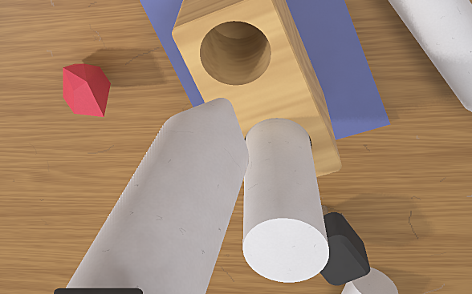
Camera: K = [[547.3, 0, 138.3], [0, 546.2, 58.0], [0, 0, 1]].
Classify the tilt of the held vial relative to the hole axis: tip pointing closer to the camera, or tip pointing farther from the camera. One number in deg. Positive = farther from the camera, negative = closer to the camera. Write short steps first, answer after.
If it were straight, the held vial would be seen about 30° from end-on
It's seen about 35° from end-on
Its rear end leans 35 - 30 = 5° farther from the camera, so its tip points closer to the camera
So: -5

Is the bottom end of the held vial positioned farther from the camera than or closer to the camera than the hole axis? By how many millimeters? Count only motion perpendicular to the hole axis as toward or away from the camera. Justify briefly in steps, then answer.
Tip at (222, 106), hole at (235, 53)
Gap along the axis ≈ 44.0 mm
Pushed straight in, it lands at (227, 52)
Its miss has a component of 1.3 px closer to the camera
Scale that way ≈ 2.3 px/mm
Offset = 1.3 / 2.3 = 0.6 mm
So: Closer, 0.6 mm

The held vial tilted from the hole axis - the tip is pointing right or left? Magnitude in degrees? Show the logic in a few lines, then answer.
Tip at (222, 106)
50 mm back along its center line: (174, 210)
If it were straight, that would be at (213, 206)
The difference has a component of 38.2 px left
At about 4.06 px/mm, that's 38.2 / 4.06 = 9.4 mm
Its rear end leans asin(9.4 / 50) = 11° that way, so its tip points right
So: Right, 11°

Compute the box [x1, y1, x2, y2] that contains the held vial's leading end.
[212, 97, 232, 115]

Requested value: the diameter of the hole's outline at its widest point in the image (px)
71 px

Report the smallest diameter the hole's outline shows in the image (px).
64 px

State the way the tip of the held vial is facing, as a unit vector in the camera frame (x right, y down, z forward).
[0.36, -0.45, 0.81]

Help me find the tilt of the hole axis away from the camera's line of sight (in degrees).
24°
